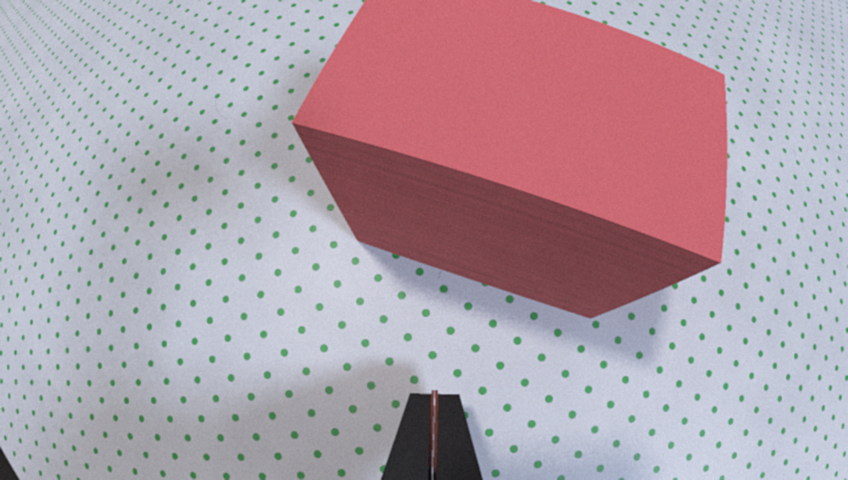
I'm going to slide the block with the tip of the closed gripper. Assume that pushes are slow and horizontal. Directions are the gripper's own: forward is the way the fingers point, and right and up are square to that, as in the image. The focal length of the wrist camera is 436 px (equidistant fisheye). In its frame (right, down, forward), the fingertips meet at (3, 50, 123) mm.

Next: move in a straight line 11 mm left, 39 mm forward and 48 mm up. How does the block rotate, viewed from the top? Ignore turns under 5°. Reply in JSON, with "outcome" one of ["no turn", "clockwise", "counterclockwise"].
{"outcome": "clockwise"}
